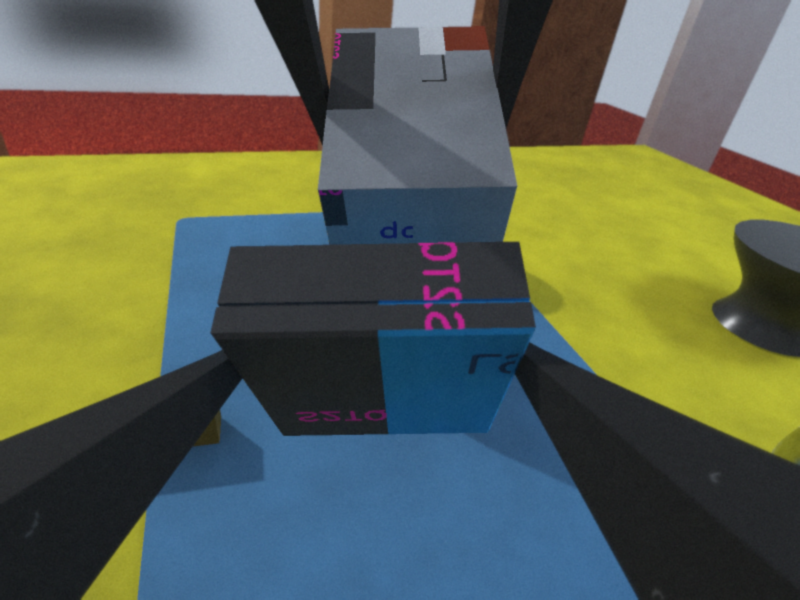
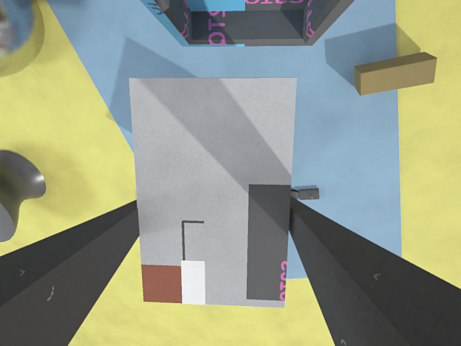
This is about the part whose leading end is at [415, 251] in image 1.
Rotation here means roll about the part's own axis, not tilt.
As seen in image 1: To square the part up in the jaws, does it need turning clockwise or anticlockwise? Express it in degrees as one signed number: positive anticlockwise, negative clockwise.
+3

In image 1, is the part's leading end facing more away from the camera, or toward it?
toward
